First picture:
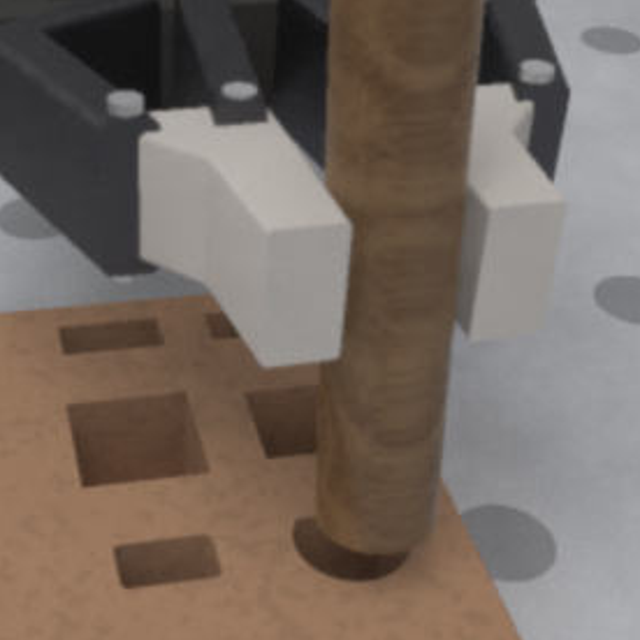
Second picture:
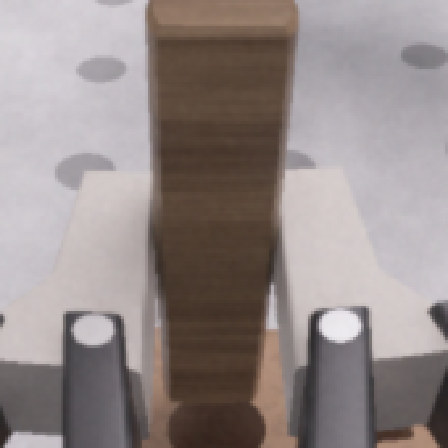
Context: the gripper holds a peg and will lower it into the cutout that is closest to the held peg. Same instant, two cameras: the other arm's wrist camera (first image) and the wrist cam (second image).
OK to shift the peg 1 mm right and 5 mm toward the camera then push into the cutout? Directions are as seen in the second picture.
Not yet. Tilt the peg's upper end 8 degrees away from the camera, pivoting on its lower end. Turn it 2 degrees clockwise, as seen from its upper end. Then make that move, and slide it straight in.
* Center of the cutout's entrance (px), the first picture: (351,537)
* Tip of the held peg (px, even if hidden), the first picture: (375,520)
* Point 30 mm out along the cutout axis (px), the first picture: (375,377)
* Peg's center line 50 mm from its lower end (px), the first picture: (395,188)
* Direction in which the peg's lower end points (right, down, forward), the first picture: [0.02, 0.84, 0.54]
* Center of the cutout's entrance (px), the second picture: (216,428)
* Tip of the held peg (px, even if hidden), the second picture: (211,382)
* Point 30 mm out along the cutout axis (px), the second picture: (214,332)
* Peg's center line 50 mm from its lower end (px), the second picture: (216,213)
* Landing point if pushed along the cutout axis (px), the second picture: (211,406)
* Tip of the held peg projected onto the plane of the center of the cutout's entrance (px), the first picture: (368,562)
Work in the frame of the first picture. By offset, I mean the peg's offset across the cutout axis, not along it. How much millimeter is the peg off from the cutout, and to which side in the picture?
3 mm to the right
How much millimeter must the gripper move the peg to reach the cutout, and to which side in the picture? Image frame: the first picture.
3 mm to the left
